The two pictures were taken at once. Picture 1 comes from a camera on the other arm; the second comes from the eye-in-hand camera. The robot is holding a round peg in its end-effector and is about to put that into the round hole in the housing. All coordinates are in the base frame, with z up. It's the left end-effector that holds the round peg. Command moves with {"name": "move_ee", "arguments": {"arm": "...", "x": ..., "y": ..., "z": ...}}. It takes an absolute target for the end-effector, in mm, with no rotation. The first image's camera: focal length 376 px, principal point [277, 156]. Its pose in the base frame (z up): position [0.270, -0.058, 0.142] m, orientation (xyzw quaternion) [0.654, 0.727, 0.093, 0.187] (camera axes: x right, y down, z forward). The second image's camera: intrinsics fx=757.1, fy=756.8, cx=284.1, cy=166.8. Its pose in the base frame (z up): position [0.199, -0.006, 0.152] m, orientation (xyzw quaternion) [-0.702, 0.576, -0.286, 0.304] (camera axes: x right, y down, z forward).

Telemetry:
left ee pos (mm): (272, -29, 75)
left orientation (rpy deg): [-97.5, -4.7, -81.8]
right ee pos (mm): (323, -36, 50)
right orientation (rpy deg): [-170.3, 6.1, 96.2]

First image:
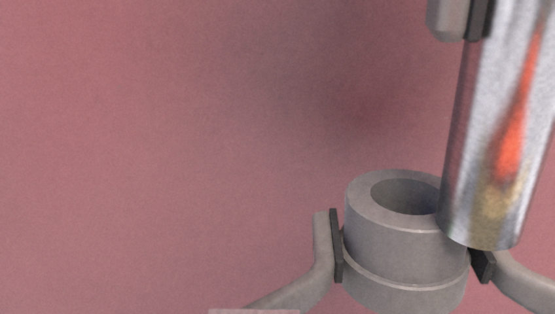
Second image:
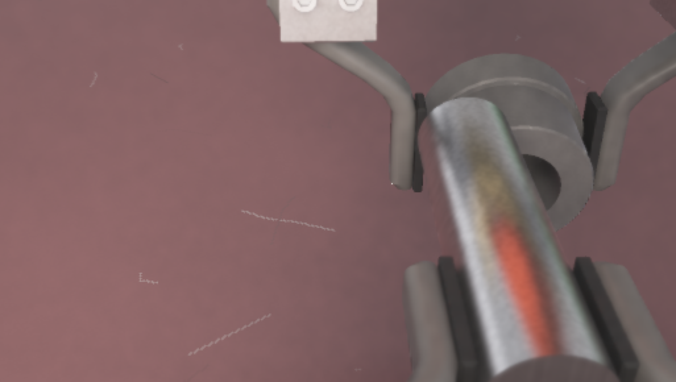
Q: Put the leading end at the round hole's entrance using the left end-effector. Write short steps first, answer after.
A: Now at (272, -29, 75)
Move by (2, -12, -12)
x: 272 + 2 = 274
y: -29 - 12 = -41
z: 75 - 12 = 63
So: {"name": "move_ee", "arguments": {"arm": "left", "x": 274, "y": -41, "z": 63}}
